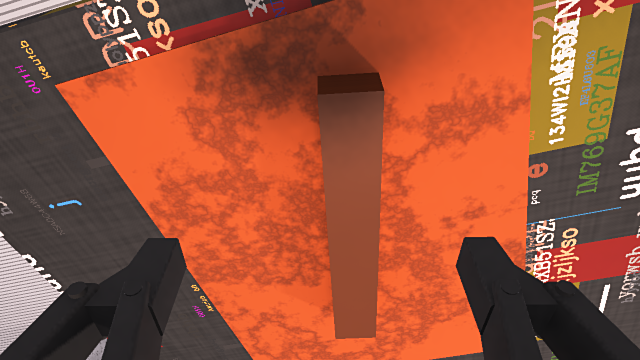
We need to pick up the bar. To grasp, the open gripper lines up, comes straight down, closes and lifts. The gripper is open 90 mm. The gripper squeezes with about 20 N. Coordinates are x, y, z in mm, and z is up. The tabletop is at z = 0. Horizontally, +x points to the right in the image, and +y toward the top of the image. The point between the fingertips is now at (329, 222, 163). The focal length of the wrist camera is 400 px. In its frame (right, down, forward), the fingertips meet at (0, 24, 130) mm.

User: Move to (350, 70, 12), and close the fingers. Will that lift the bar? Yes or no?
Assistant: Yes

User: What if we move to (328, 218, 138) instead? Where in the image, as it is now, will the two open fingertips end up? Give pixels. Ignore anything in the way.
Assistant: (200, 213) and (436, 212)

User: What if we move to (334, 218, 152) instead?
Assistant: (209, 238) and (464, 237)
